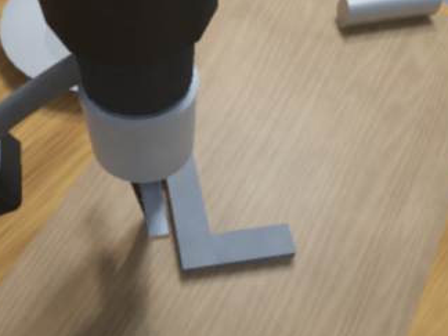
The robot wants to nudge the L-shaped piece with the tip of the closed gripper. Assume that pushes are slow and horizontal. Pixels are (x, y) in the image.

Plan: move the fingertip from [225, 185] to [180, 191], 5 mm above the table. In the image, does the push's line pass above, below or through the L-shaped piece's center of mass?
Above it

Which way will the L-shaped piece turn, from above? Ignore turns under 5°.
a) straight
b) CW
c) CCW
c
